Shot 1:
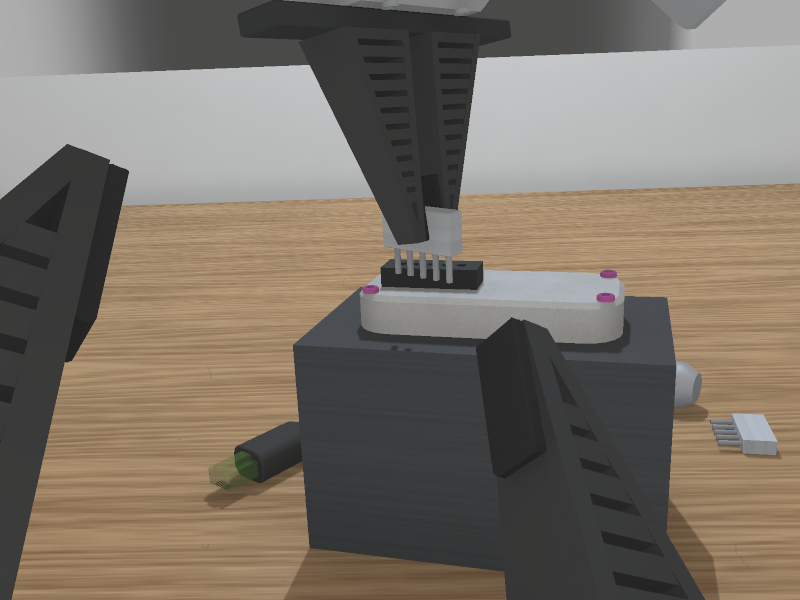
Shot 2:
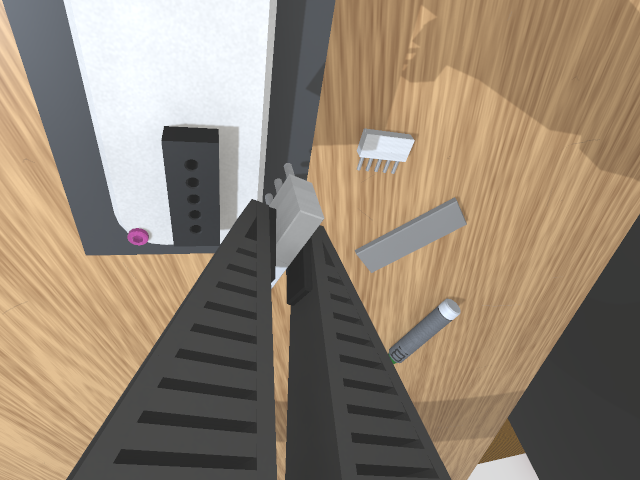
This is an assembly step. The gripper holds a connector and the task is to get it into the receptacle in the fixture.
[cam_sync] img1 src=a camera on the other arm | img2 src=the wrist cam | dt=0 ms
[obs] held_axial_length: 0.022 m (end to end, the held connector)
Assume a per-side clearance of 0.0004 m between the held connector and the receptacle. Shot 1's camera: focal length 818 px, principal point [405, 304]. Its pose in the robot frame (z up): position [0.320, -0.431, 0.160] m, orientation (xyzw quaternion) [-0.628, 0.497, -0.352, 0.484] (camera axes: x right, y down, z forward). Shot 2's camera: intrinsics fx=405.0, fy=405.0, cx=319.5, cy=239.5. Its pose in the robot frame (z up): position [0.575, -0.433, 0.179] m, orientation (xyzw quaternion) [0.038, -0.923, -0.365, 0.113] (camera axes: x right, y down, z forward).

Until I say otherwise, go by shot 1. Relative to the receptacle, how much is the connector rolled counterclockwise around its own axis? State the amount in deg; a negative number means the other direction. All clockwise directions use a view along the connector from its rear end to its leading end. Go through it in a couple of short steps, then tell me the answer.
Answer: Across its leading end, its midline runs from [396, 272] to [452, 282]
Matched to the receptacle, that would run from [389, 276] to [457, 278]
So it's rolled about 24° clockwise
=> -24
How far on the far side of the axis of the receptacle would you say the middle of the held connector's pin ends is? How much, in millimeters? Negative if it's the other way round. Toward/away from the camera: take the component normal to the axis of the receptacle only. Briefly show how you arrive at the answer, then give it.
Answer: Shot 1: leading end at [423, 277], receptacle at [432, 264]
Shot 2: leading end at [268, 196], receptacle at [194, 199]
Let g be the gap along the axis, d the offset away from shot 1's camera, and s the offset to the right in shot 1
s ≈ -2.9 mm
In shot 1 it looks -4.1 mm out along the axis: 0.97 g + 0.24 d = -4.1
In shot 2 it looks 18.4 mm across the axis (right is positive): -0.94 d - 0.33 s = 18.4
Solving: g = 0.4 mm, d = -18.6 mm
=> -18.6
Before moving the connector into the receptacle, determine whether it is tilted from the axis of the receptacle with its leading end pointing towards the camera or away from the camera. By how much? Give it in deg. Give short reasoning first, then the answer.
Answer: Leading end at [423, 277]
10 mm back along its center line: [422, 246]
If it were straight, that would be at [422, 246]
The difference has a component of 0.3 px towards the camera
At about 0.7 px/mm, that's 0.3 / 0.7 = 0.4 mm
Its rear end leans asin(0.4 / 10) = 2° that way, so its leading end points away from the camera
=> away, 2°
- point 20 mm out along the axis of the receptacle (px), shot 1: [430, 205]
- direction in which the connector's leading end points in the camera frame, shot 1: [0.05, 0.95, 0.32]
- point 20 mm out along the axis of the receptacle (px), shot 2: [190, 255]
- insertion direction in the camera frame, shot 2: [-0.18, -0.68, 0.71]
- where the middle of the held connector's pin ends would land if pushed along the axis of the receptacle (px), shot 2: [268, 195]
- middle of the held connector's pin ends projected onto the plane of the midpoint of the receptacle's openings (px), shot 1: [423, 278]
